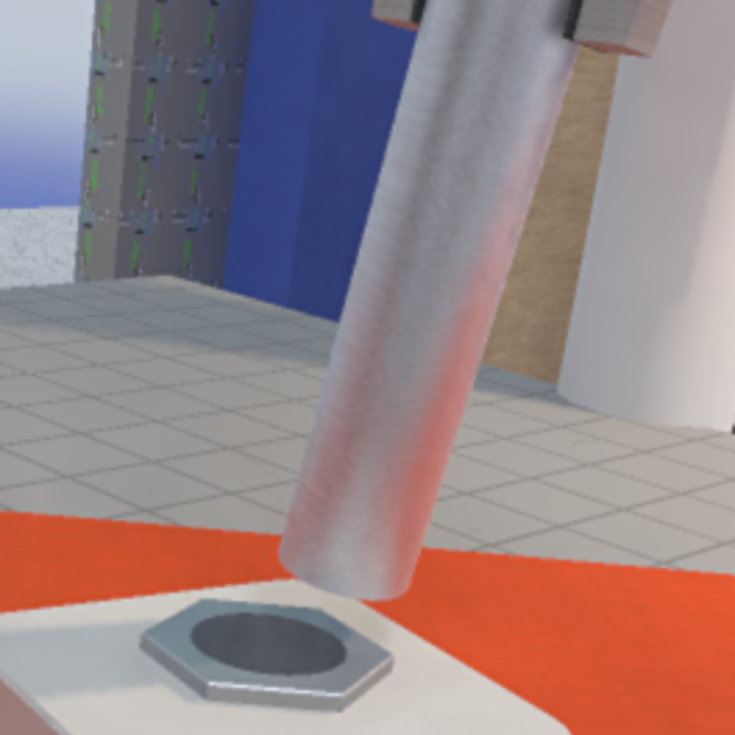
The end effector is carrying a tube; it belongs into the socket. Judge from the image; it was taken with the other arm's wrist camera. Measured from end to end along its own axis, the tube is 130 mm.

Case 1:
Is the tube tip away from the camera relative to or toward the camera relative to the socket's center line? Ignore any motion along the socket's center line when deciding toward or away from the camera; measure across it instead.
Away
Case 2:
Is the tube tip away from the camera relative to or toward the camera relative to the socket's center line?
Away
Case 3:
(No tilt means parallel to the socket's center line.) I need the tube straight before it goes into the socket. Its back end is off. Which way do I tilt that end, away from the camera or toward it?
Away from the camera.
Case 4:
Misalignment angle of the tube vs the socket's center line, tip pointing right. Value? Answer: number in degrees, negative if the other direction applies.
-7
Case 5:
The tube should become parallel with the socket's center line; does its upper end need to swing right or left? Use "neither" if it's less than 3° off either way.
Left
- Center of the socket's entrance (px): (268, 643)
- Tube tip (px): (343, 568)
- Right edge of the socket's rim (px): (346, 654)
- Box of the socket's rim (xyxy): [190, 613, 346, 675]
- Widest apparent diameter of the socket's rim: 158 px
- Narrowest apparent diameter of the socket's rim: 60 px
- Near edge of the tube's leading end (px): (339, 595)
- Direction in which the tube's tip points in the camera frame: [-0.19, 0.86, 0.48]
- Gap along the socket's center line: 12 mm
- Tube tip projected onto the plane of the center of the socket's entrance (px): (335, 621)
